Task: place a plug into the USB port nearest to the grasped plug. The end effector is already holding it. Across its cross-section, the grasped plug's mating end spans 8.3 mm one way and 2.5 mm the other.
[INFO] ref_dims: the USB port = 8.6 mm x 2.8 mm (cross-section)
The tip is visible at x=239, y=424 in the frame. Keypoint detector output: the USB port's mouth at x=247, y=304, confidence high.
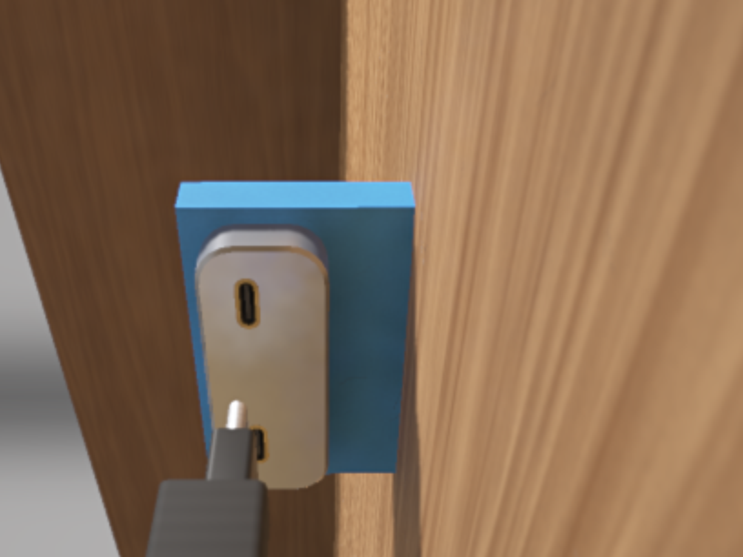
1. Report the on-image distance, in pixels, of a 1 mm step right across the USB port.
5.7
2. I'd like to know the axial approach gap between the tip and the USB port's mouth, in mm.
39
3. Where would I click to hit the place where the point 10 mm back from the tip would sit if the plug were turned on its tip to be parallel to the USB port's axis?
x=235, y=470
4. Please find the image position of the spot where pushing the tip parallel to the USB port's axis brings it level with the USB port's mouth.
x=251, y=283
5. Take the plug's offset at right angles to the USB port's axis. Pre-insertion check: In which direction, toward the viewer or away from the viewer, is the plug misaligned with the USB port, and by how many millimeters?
Toward the viewer, 4 mm
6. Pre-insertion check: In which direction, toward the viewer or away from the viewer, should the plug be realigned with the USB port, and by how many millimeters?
Away from the viewer, 4 mm
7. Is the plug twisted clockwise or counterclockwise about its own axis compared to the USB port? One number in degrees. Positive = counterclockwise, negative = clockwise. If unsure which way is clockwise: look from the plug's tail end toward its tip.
0.0
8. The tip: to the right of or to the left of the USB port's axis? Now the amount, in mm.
0 mm
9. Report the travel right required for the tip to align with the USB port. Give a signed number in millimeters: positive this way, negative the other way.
0
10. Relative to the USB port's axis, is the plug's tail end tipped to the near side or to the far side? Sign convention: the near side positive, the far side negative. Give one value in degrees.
-0.3
